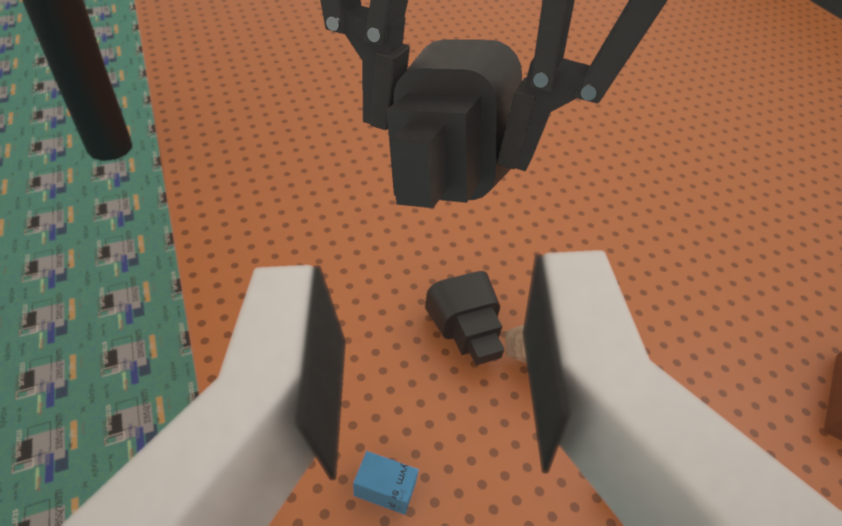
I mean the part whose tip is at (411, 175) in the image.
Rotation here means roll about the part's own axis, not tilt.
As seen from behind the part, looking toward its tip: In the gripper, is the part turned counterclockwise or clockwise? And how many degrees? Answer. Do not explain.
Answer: 13° clockwise
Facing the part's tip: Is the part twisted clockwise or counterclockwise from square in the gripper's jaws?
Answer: counterclockwise
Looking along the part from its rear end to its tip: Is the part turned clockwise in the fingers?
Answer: yes
